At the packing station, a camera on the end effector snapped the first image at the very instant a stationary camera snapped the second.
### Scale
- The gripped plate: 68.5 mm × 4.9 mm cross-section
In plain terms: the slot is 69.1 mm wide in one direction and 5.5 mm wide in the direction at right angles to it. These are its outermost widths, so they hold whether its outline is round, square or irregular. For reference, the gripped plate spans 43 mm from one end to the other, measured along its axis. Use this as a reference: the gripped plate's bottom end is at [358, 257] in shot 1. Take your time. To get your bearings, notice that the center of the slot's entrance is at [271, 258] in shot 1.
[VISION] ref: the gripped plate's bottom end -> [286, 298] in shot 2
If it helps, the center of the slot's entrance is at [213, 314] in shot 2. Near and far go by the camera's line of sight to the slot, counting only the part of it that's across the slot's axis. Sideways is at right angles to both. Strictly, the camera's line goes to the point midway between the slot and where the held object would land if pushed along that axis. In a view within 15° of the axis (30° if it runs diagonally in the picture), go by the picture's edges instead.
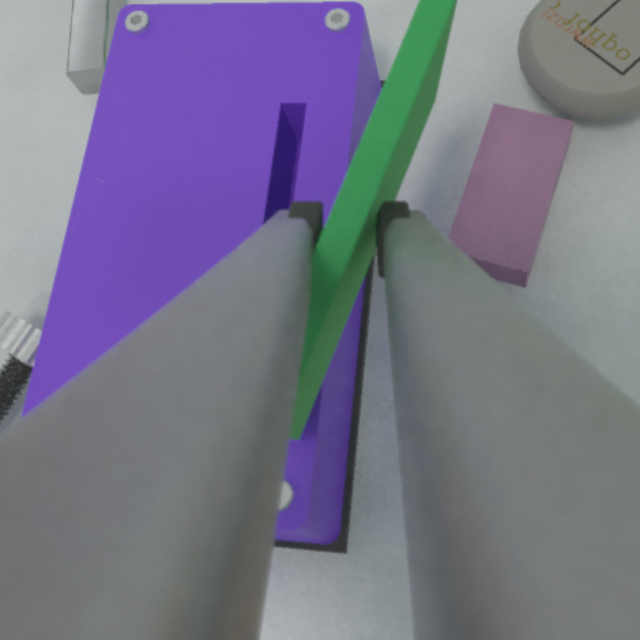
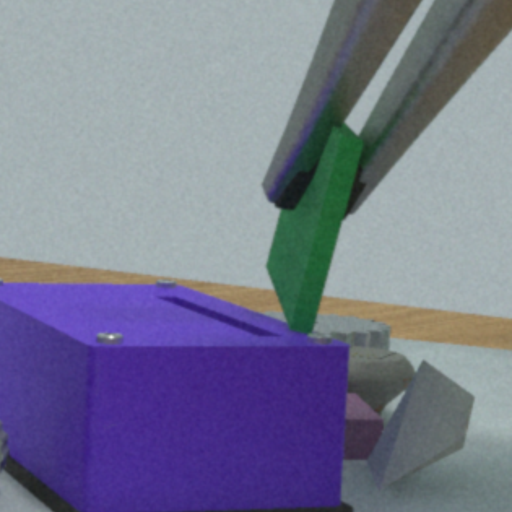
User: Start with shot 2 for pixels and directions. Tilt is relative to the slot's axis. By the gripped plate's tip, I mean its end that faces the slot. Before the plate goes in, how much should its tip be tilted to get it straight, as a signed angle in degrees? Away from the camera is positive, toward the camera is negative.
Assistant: -5°
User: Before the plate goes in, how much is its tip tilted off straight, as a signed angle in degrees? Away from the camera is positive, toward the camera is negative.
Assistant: +5°
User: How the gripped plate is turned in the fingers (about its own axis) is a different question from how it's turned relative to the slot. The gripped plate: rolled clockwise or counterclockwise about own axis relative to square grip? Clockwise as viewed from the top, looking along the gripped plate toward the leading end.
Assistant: clockwise
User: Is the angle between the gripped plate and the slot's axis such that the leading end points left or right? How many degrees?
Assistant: left, 11°
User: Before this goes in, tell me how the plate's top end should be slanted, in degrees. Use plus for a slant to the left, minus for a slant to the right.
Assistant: +11°
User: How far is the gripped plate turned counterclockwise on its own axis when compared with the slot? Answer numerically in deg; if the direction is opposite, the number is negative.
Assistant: -17
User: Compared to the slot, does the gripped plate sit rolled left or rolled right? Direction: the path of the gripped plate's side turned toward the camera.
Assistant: left
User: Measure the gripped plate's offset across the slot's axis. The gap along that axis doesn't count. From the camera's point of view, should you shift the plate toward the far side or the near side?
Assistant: The near side
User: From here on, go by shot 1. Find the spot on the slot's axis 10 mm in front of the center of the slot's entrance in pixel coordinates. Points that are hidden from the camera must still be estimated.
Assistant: [258, 238]
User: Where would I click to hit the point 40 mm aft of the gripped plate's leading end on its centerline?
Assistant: [357, 197]
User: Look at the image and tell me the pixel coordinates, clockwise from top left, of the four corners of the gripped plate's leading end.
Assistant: [411, 92], [435, 100], [299, 440], [273, 429]
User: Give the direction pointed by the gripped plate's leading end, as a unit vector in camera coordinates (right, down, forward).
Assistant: [0.01, 0.24, 0.97]
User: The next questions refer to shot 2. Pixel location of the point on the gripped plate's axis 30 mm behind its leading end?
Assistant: [320, 173]
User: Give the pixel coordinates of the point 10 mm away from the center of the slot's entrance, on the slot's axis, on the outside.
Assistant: [215, 270]
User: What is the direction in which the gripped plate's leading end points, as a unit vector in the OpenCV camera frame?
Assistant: [-0.25, 0.95, 0.19]
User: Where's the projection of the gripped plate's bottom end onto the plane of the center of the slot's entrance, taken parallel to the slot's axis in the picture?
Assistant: [285, 315]
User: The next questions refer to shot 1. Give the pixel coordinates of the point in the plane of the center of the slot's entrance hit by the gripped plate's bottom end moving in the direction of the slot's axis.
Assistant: [360, 265]
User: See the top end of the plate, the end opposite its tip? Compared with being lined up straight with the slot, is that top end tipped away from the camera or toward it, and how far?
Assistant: Toward the camera, 12 degrees.
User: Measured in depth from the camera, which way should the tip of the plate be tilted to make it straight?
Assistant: Toward the camera
